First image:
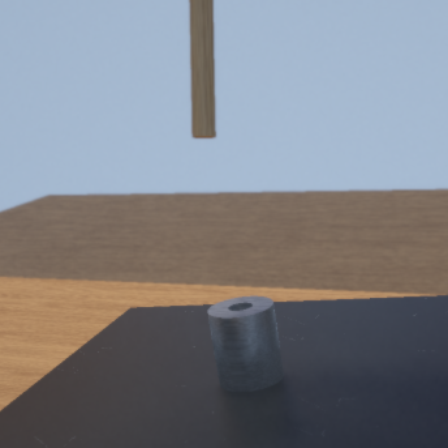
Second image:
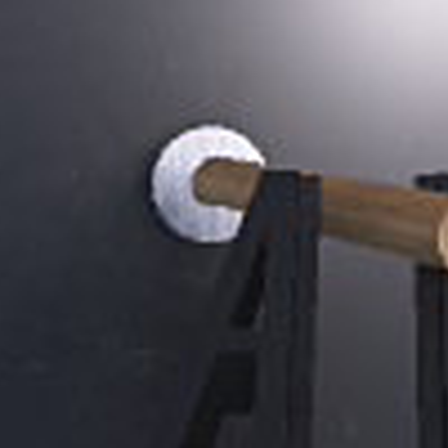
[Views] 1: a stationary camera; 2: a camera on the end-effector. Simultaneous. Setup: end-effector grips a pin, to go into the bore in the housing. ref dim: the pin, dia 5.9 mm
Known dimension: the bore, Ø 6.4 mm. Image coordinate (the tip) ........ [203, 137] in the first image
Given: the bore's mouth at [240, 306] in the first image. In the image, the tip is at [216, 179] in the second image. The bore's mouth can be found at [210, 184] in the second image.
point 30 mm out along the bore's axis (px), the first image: [222, 191]
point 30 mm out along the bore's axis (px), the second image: [208, 199]
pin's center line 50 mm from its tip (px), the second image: [372, 214]
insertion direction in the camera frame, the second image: [0.03, 0.09, 1.00]
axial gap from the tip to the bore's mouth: 43.4 mm
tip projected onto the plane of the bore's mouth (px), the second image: [218, 162]
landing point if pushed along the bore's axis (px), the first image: [230, 305]
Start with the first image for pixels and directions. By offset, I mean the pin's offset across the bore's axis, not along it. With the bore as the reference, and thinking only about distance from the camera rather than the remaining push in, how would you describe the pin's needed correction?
Closer to the camera
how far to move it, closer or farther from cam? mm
closer, 2.5 mm
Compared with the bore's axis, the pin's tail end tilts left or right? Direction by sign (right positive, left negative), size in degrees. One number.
+8
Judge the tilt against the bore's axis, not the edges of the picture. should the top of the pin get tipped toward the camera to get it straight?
yes
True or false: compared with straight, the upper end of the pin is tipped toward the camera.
False
